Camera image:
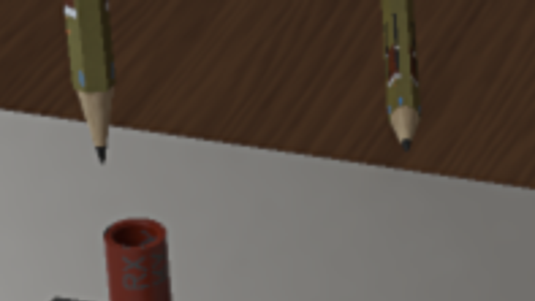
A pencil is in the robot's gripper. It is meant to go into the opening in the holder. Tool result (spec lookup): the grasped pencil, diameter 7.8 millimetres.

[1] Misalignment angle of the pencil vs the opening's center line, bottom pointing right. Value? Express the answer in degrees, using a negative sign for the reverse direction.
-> 0.6

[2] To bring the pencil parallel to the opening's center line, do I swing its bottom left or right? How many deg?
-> left, 0.6°

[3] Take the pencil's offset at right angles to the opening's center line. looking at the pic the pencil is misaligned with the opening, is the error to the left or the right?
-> to the left

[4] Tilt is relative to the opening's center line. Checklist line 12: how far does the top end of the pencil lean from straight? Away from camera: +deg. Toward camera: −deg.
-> 5.7°

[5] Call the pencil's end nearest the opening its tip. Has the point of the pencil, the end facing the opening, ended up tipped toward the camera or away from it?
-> Toward the camera
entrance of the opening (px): (134, 233)
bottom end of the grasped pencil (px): (102, 163)
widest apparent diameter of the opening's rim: 45 px
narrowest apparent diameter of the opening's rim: 22 px
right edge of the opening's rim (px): (157, 232)
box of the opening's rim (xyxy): [112, 222, 157, 245]
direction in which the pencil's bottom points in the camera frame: [0.05, 0.86, 0.51]
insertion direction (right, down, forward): [0.03, 0.80, 0.60]
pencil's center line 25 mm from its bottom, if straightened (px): (91, 39)
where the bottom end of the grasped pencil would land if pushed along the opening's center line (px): (109, 235)
